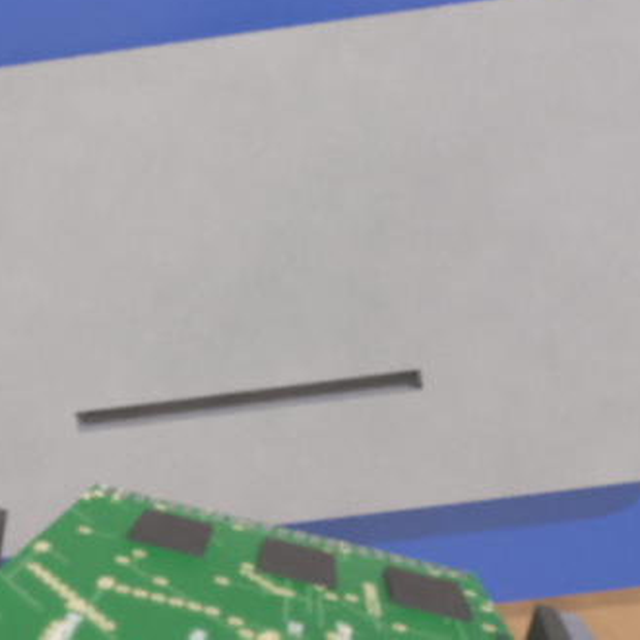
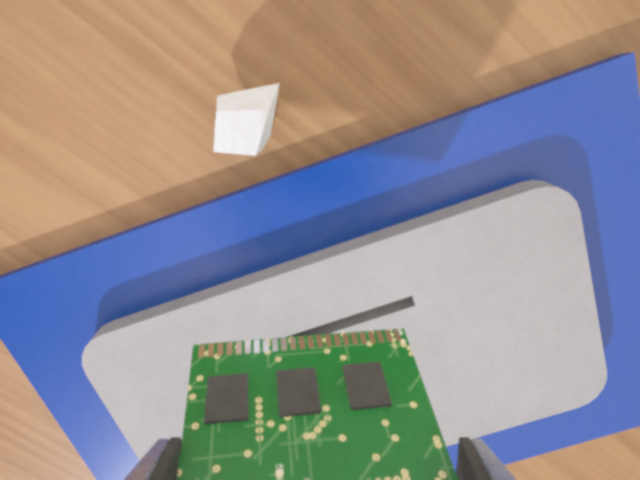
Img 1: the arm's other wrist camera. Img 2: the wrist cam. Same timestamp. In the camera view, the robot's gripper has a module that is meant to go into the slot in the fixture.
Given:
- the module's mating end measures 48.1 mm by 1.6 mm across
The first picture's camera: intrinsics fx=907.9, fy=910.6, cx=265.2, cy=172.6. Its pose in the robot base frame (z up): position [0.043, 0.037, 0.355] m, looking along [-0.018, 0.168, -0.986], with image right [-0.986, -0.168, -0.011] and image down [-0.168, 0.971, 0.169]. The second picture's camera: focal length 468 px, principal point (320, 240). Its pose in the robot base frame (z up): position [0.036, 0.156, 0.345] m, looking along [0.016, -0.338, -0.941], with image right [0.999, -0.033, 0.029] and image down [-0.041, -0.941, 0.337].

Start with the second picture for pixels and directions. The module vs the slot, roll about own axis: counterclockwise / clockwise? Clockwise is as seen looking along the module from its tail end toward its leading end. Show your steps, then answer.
Across its leading end, its midline runs from (195, 346) to (401, 329)
Matched to the slot, that would run from (206, 368) to (399, 306)
So it's rolled about 19° clockwise
Answer: Clockwise

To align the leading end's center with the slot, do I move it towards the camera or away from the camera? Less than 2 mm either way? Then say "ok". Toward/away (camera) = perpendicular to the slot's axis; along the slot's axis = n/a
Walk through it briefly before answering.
The second picture: leading end at (301, 337), slot at (326, 329)
The first picture: leading end at (281, 533), slot at (248, 401)
Let g be the gap along the axis, d the offset away from the second picture's camera, and s the offset to the right in the second picture
s ≈ -6.3 mm
In the second picture it looks 1.5 mm out along the axis: 0.51 g + 0.86 d + 0.04 s = 1.5
In the first picture it looks 15.6 mm out along the axis: 0.4 g - 0.91 d - 0.1 s = 15.6
Solving: g = 17.9 mm, d = -8.6 mm
Answer: Away

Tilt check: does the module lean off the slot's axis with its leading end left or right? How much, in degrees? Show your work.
Leading end at (301, 337)
30 mm back along its center line: (316, 465)
If it were straight, that would be at (299, 432)
The difference has a component of 15.5 px right
At about 5.78 px/mm, that's 15.5 / 5.78 = 2.7 mm
Its tail end leans asin(2.7 / 30) = 5° that way, so its leading end points left
Answer: 5° left

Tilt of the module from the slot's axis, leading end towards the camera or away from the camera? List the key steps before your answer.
If it were straight, the module would be seen about 31° from end-on
It's seen about 48° from end-on
Its tail end leans 48 - 31 = 17° away from the camera, so its leading end points towards the camera
Answer: Towards

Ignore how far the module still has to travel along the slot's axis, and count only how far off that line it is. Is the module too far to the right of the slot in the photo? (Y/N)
N

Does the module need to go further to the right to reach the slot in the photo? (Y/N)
Y
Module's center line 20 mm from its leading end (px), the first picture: (275, 583)
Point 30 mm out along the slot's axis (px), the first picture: (239, 515)
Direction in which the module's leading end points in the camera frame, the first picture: [0.05, 0.14, 0.99]
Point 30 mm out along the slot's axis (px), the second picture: (331, 402)
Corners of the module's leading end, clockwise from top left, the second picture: (195, 343), (401, 327), (400, 332), (196, 348)
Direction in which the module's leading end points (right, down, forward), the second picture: [-0.12, -0.59, 0.80]
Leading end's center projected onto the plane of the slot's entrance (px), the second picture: (301, 301)
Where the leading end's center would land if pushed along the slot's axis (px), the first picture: (280, 464)

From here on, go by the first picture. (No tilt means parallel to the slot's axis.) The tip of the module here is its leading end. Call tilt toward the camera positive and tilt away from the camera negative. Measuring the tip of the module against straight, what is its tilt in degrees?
-18°
